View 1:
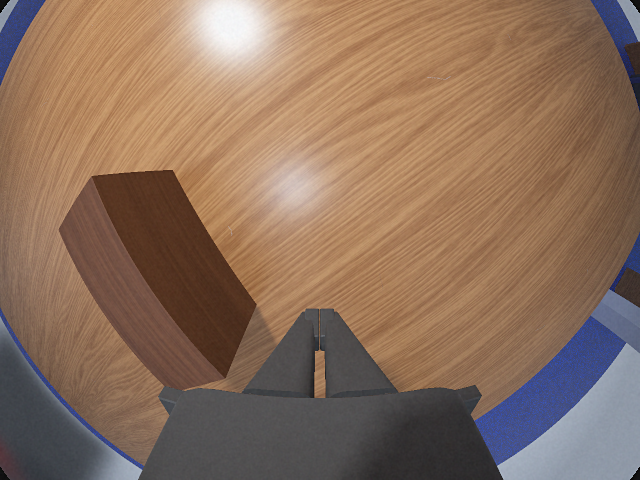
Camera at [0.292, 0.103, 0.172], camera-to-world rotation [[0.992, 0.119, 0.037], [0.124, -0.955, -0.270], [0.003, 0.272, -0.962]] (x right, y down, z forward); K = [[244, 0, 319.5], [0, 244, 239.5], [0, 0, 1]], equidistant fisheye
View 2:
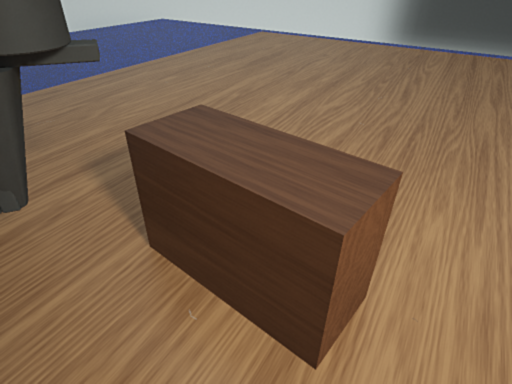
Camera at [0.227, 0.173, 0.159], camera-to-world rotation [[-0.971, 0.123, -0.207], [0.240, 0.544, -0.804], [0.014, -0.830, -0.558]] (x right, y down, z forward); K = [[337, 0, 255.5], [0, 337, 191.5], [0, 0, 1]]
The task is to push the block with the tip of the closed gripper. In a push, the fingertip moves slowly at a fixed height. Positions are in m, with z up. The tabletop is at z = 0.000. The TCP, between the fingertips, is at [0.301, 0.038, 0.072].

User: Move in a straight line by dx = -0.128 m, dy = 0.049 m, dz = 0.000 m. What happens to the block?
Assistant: It slides, and turns counterclockwise by about 15° (seen from above).

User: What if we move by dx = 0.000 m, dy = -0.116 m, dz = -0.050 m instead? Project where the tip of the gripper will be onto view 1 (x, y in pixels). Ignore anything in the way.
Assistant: [303, 387]

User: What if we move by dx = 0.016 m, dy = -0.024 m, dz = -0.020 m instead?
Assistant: [340, 331]

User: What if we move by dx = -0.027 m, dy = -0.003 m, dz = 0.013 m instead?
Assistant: [257, 329]

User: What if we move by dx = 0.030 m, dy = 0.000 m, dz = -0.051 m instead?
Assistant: [362, 277]

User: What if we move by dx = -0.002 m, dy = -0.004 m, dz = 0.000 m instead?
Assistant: [313, 321]

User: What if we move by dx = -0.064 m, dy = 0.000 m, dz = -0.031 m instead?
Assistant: [217, 272]

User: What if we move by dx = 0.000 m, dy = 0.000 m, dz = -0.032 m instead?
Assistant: [319, 286]

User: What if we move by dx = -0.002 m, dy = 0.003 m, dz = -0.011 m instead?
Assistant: [316, 298]
